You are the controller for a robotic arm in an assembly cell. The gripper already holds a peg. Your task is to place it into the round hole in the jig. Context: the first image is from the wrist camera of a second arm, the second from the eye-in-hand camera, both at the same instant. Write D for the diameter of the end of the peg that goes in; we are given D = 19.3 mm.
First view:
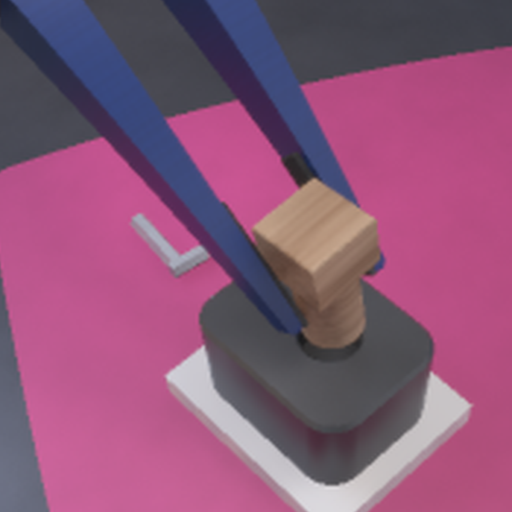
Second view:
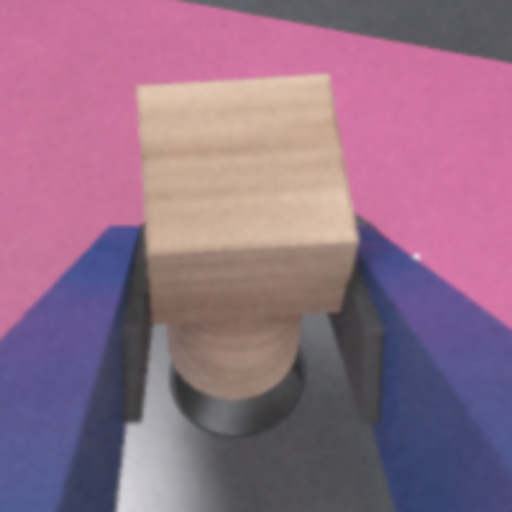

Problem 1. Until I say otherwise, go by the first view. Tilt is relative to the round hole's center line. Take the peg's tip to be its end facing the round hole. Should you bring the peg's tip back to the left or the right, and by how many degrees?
The left, 6°

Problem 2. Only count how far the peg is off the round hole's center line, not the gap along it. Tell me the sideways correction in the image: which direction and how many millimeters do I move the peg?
Left, 0.9 mm

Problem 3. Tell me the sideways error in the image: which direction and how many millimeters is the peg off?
Right, 0.9 mm

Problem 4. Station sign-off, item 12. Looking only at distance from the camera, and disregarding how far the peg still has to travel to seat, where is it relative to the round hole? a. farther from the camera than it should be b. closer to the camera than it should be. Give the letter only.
b

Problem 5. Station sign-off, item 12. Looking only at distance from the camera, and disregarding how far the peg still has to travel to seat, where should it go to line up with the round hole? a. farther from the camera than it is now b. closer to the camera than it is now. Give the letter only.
a

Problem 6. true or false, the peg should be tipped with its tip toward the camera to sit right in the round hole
true
